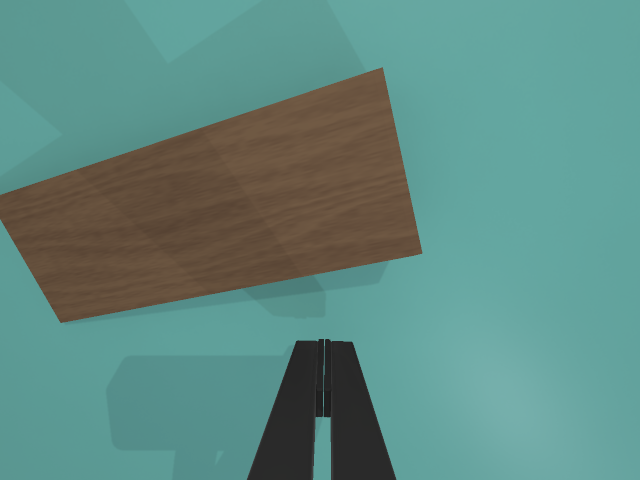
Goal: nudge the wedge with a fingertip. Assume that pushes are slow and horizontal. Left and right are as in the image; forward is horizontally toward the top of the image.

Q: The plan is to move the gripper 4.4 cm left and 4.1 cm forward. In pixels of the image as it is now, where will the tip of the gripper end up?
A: (162, 218)

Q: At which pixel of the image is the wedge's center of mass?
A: (240, 205)

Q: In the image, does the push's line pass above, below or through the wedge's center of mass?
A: Below it

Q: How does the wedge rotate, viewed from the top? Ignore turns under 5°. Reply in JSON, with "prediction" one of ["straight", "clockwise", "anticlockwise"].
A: {"prediction": "clockwise"}

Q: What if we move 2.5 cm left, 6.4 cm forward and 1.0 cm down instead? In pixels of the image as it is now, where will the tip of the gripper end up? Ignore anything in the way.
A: (236, 132)
